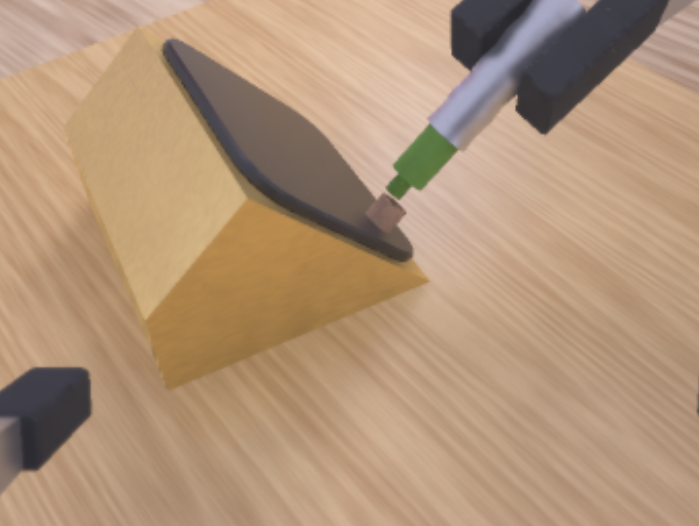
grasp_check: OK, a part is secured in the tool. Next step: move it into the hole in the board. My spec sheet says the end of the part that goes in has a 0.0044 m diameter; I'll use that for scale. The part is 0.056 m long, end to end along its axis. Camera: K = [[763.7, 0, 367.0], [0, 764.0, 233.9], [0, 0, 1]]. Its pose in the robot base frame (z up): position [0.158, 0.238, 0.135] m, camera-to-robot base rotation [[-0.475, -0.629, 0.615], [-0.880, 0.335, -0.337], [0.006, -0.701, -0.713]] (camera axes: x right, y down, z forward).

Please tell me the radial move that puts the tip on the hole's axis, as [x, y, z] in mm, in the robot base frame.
[-1.5, -0.7, -0.7]
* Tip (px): [392, 193]
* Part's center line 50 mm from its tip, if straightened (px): [548, 19]
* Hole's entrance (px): [394, 203]
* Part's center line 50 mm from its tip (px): [549, 20]
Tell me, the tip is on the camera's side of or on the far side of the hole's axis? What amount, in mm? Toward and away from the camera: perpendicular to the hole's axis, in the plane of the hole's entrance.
Hard to tell from this view: somewhere between 5.0 mm to the camera's side and 7.0 mm to the far side. I'd look again from closer, or from another side.
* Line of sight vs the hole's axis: 79°
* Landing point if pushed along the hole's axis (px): [388, 197]
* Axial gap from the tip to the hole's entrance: 1.3 mm
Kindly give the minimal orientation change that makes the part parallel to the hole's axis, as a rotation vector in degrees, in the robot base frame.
[0, 0, 0]
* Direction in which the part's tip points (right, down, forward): [-0.65, 0.72, 0.24]
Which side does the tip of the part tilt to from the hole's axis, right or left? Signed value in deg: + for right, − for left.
0
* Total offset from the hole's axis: 1.8 mm
